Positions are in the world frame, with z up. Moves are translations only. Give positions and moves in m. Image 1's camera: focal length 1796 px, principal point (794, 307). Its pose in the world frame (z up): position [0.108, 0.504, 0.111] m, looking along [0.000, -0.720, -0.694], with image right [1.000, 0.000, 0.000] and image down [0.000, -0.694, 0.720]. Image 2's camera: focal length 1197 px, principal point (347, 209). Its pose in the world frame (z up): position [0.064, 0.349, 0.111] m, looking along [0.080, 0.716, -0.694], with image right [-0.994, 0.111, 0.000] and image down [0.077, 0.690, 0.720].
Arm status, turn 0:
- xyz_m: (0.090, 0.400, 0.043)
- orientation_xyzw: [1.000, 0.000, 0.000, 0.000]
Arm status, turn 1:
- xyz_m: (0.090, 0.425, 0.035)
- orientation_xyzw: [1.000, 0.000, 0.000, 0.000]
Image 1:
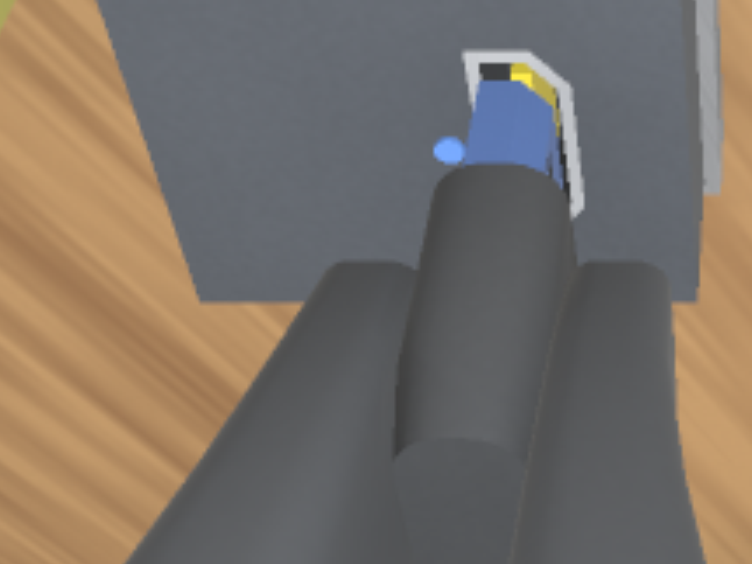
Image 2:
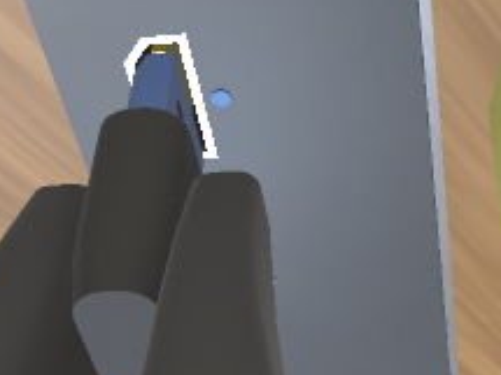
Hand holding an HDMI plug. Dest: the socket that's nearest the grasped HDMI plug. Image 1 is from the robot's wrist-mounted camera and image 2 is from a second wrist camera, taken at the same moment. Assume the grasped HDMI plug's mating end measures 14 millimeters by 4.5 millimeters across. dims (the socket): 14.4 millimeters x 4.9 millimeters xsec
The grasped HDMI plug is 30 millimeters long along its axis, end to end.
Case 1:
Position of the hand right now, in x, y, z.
(0.090, 0.425, 0.035)

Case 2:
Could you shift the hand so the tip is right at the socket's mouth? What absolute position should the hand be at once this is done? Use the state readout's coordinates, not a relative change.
(0.090, 0.425, 0.034)

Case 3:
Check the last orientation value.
[1.000, 0.000, 0.000, 0.000]

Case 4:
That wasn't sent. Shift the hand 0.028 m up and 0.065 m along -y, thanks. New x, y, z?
(0.090, 0.360, 0.063)

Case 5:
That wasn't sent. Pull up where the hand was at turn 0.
(0.090, 0.400, 0.043)
